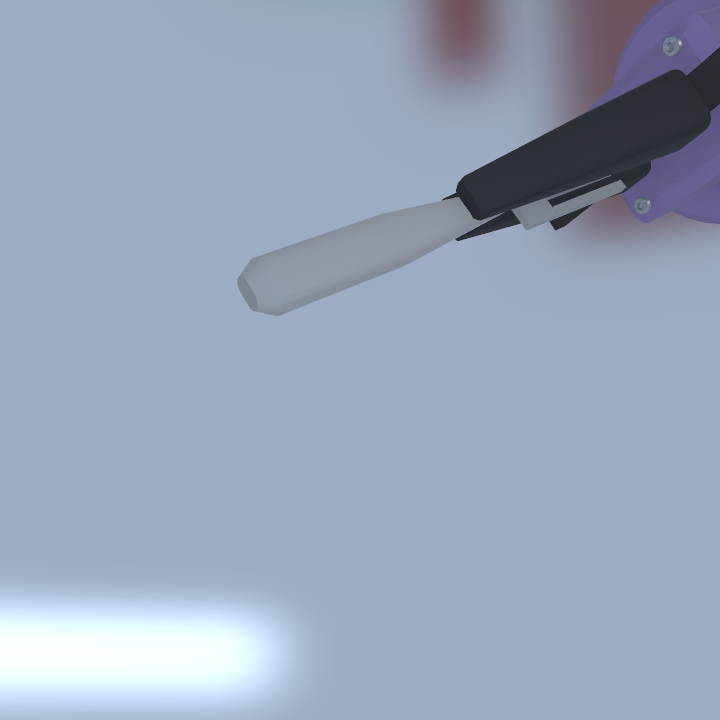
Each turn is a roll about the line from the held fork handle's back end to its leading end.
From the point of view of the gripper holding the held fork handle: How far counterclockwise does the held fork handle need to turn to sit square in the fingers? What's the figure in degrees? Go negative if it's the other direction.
6
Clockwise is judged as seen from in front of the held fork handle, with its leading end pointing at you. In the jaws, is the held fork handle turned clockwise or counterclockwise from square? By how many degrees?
6° counterclockwise
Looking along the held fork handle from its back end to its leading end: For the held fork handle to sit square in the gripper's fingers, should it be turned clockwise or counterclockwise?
Counterclockwise
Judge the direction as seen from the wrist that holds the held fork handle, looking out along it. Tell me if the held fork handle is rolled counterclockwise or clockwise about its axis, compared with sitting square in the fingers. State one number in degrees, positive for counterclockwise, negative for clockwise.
-6
